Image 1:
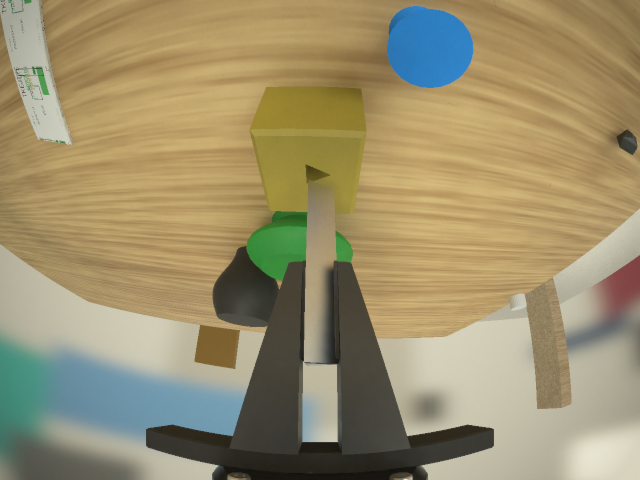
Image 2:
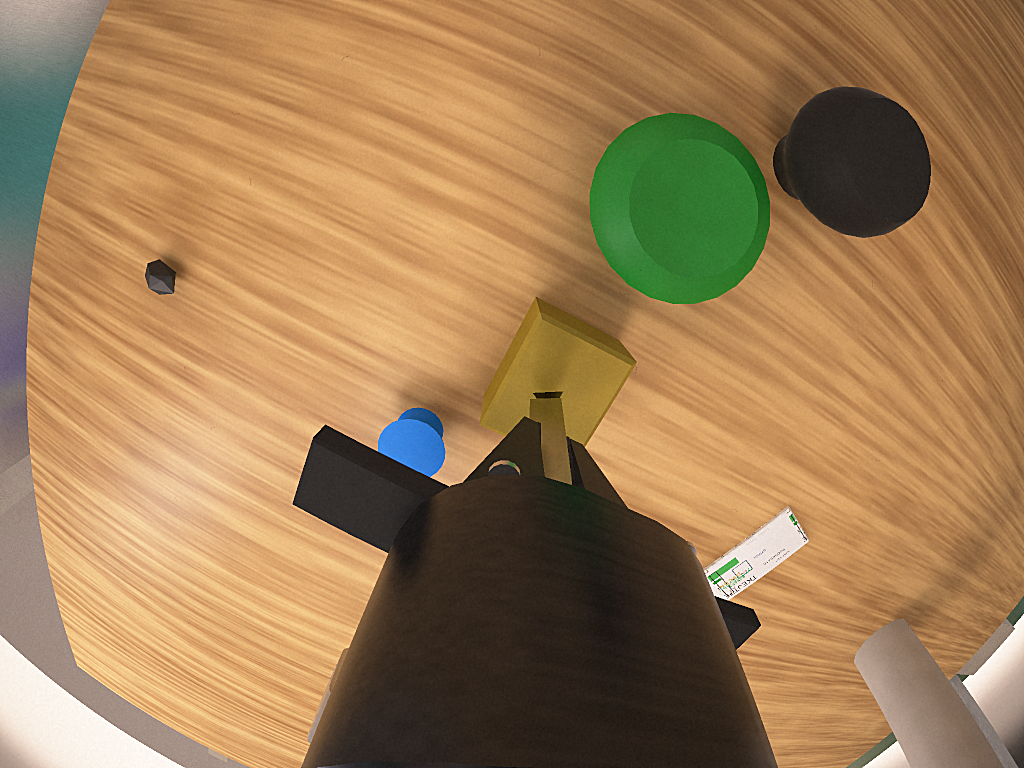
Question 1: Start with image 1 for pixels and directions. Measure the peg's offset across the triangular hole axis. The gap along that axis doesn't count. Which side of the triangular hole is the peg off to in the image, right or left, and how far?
Right, 1.5 mm
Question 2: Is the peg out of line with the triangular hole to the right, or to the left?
right
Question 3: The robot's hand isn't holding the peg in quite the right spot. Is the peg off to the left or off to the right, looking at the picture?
It's off to the right.
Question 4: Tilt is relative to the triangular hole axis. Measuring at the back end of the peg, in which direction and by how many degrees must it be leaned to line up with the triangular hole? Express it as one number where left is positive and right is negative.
+3°
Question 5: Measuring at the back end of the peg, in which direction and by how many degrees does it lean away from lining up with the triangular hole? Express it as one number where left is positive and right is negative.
-3°
